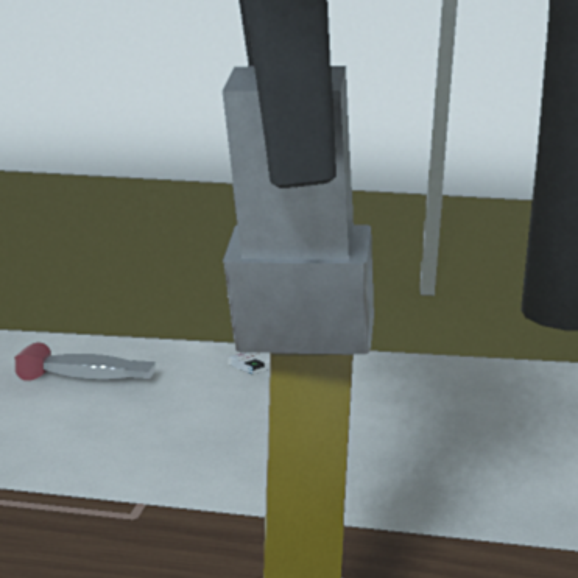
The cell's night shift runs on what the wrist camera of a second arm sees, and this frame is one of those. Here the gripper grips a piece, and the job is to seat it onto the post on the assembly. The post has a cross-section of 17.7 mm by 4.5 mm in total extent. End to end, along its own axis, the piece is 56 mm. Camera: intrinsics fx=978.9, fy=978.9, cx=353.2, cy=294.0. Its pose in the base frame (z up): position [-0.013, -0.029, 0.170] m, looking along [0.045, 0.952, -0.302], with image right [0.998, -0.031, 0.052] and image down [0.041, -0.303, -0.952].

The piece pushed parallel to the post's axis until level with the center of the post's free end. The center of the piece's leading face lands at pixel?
(305, 358)

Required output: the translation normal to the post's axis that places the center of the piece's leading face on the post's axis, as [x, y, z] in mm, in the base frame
[1.4, 4.3, 0.0]

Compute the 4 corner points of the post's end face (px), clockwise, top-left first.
(269, 348), (350, 347), (353, 355), (271, 355)

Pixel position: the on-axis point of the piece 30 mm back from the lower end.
(295, 207)

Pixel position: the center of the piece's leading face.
(306, 333)

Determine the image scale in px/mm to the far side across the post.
1.7

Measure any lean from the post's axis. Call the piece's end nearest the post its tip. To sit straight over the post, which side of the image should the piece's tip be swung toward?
Left

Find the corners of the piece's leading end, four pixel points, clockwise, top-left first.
(246, 312), (374, 314), (369, 355), (234, 353)

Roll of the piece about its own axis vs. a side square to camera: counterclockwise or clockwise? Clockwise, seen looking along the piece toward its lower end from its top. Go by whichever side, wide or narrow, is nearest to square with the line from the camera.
clockwise

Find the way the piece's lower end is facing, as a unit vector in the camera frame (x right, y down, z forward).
[0.04, 0.83, 0.56]

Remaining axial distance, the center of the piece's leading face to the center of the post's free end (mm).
5.8 mm

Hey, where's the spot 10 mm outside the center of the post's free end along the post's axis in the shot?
(313, 307)

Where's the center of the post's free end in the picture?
(311, 351)

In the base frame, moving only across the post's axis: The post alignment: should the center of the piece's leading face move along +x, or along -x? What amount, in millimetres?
+x, 1.4 mm

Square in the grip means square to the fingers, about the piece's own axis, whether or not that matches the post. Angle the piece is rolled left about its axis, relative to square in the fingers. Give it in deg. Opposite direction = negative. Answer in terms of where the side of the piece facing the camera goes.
14

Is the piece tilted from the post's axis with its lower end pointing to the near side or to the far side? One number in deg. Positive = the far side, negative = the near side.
16

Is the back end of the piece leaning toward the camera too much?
Yes

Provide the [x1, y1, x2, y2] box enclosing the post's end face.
[269, 347, 353, 355]

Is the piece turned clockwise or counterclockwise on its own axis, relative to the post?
clockwise

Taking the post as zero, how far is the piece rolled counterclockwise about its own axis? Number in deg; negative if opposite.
-13

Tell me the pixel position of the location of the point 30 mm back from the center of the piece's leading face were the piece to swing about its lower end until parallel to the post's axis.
(311, 192)

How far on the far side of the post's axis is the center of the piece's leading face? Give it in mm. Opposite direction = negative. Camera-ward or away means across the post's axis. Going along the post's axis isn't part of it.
-4.3

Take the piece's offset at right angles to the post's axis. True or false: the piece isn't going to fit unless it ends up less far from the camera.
False

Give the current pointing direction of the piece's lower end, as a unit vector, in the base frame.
[0.10, 0.28, -0.95]

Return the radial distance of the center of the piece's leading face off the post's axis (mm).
4.5 mm
